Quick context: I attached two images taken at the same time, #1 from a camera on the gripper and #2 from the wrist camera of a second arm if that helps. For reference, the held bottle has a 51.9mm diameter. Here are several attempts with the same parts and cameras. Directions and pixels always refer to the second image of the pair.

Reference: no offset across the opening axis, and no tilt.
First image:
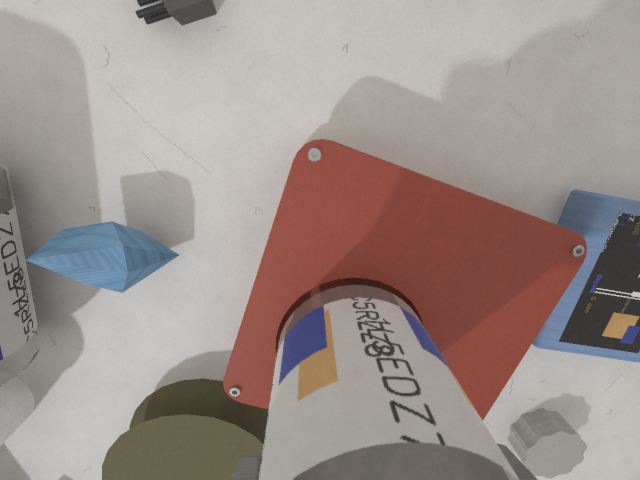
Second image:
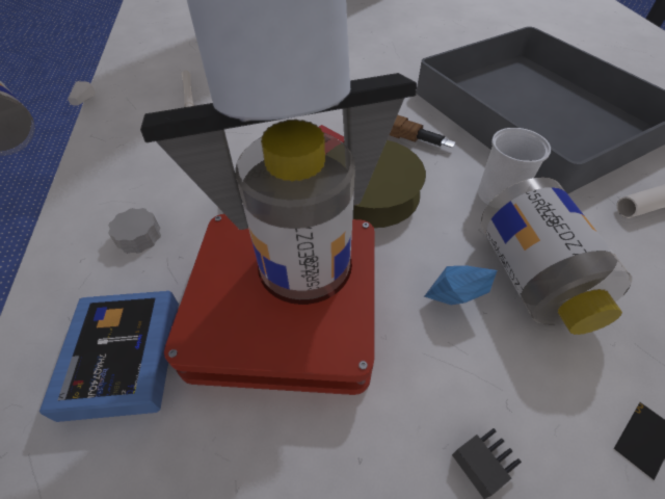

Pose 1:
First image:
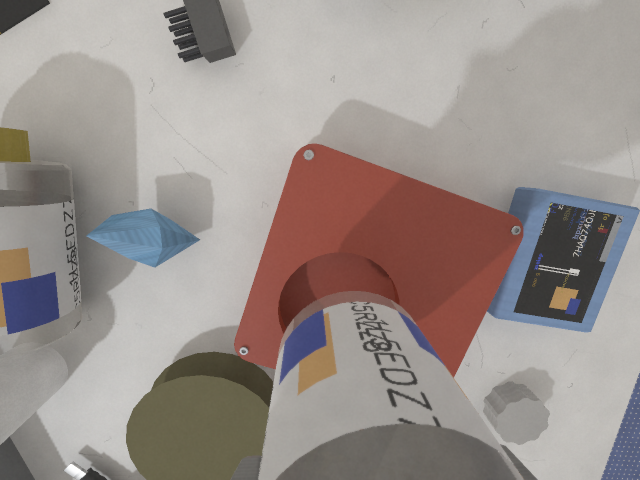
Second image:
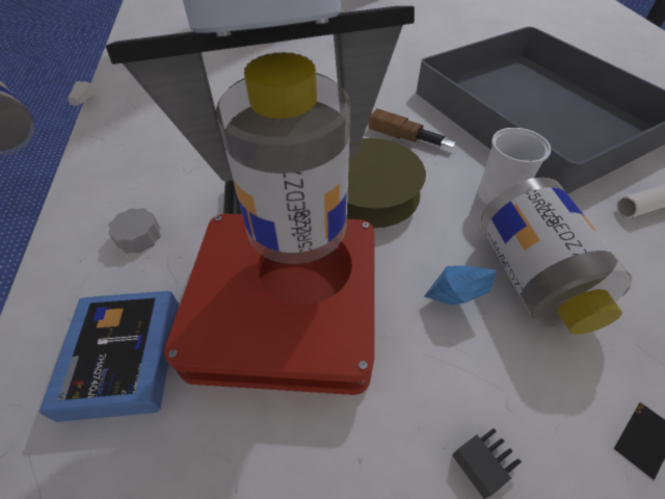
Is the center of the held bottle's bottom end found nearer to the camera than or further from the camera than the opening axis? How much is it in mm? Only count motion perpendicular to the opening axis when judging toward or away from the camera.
Further, 4 mm

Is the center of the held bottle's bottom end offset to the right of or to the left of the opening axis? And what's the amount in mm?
Left, 2 mm

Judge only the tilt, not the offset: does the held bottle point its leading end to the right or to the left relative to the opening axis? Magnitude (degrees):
0°
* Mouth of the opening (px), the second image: [305, 263]
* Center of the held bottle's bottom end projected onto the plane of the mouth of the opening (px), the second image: [300, 258]

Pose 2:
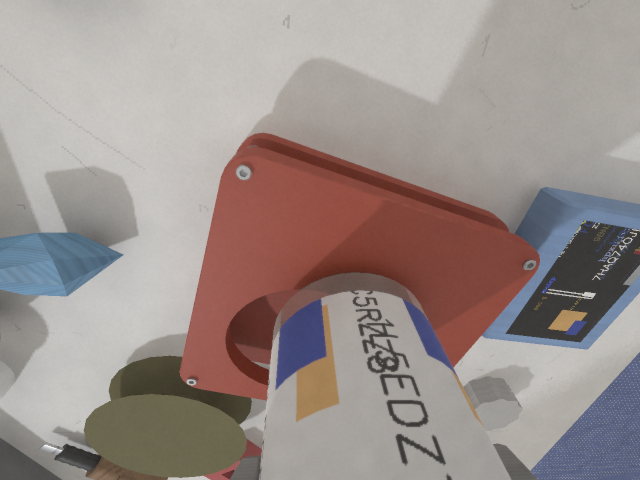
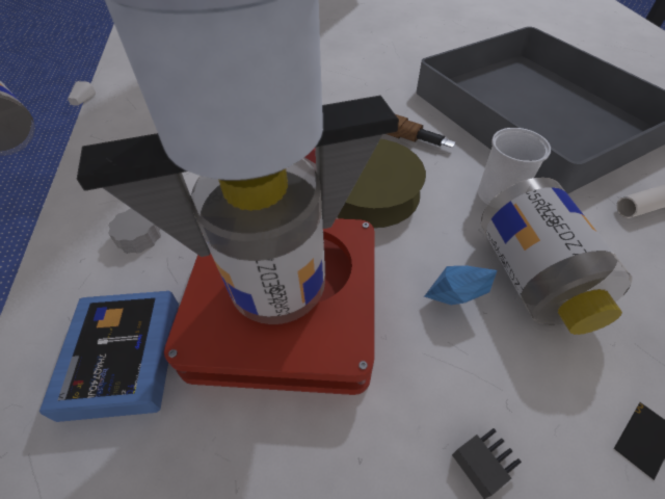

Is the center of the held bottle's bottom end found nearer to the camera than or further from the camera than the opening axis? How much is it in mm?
Nearer, 12 mm

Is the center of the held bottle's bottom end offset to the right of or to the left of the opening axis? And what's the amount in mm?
Left, 16 mm

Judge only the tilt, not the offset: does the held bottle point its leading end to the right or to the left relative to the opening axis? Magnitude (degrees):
Right, 1°
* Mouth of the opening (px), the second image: [305, 263]
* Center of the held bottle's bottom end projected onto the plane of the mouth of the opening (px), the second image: [278, 285]

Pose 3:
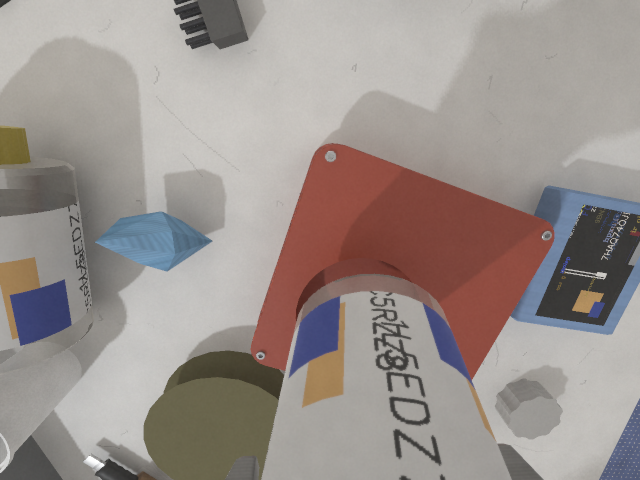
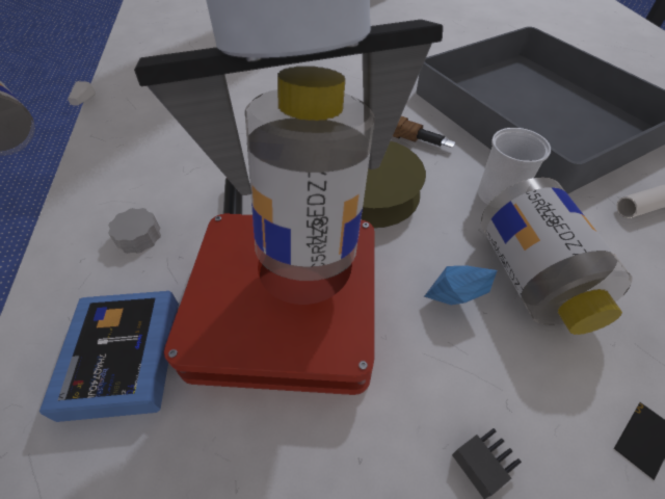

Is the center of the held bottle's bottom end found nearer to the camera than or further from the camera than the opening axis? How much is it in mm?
Nearer, 8 mm

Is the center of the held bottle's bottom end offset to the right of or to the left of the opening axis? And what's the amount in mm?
Right, 1 mm

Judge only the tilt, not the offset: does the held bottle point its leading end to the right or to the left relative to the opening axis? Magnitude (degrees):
Left, 5°
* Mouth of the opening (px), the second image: [305, 263]
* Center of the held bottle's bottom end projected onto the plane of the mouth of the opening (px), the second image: [308, 275]

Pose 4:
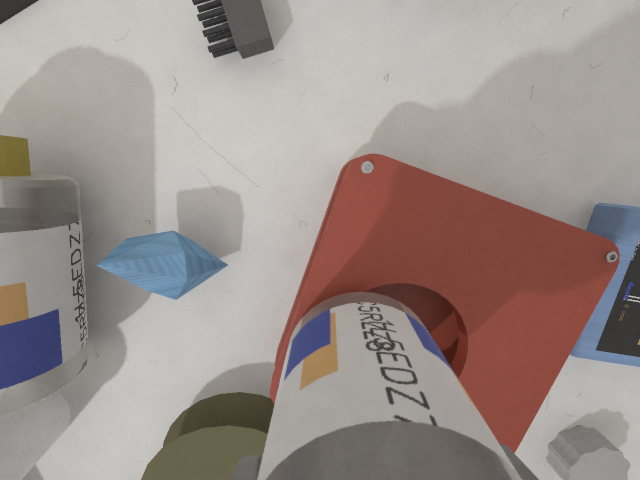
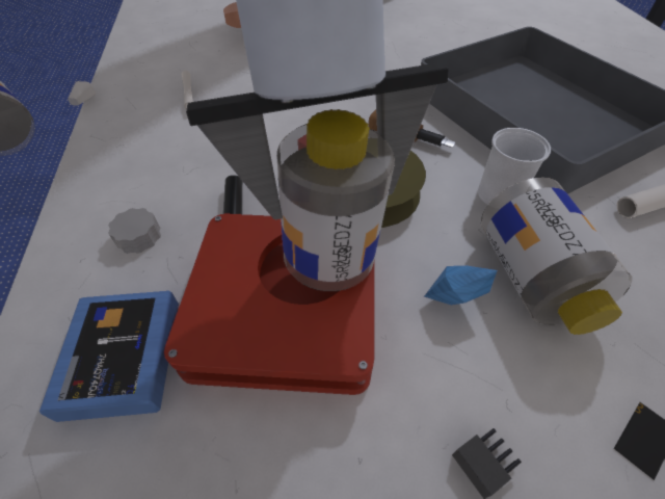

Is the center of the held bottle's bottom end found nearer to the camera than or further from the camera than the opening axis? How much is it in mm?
Further, 3 mm

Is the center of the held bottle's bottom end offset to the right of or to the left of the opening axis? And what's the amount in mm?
Right, 14 mm

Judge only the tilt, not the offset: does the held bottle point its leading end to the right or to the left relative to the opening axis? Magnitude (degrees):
Left, 3°
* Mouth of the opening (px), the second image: [305, 263]
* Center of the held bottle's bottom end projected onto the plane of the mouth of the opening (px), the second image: [328, 258]
